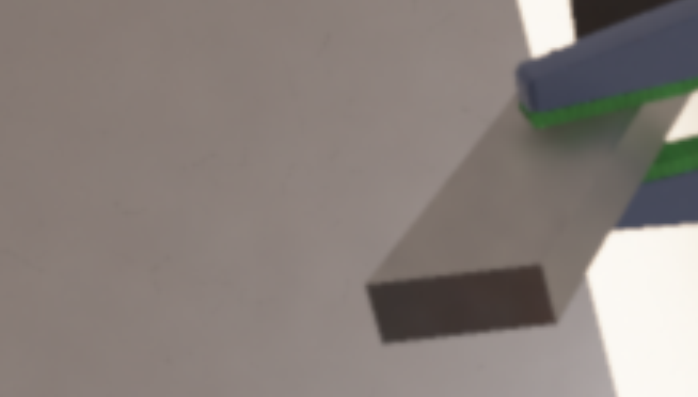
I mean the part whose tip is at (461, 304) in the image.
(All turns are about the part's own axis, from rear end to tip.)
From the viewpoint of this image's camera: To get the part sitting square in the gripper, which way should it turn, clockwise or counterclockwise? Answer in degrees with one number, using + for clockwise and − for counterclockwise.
5

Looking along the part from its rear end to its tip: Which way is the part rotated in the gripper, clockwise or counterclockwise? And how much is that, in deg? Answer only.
Clockwise, 5°
